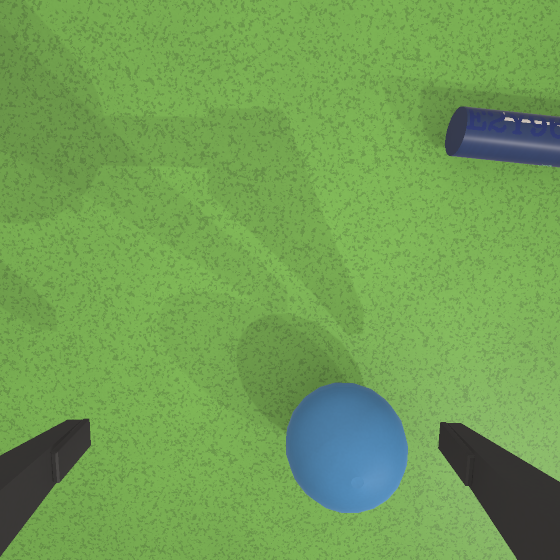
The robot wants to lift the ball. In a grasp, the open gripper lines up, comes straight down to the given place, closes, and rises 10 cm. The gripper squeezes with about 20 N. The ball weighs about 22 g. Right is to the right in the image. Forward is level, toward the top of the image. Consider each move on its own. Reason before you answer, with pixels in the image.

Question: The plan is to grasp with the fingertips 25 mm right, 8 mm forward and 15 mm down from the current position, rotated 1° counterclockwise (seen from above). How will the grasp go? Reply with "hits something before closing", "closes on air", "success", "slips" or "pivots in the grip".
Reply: Open fingertips: [182, 388] and [495, 387]
Their height above the table: 20 mm
Way in: clear.
The fingers overlap it by 14 mm from their tips.
They meet a corner or a slope.
That's too steep for friction to hold.
Answer: slips

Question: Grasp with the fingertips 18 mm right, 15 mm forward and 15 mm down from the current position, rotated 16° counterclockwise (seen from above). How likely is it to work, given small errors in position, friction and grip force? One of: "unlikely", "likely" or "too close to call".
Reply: Open fingertips: [169, 409] and [474, 329]
Their height above the table: 20 mm
Way in: clear.
Between the pads: nothing. They close 3 mm to the side of it.
Answer: unlikely
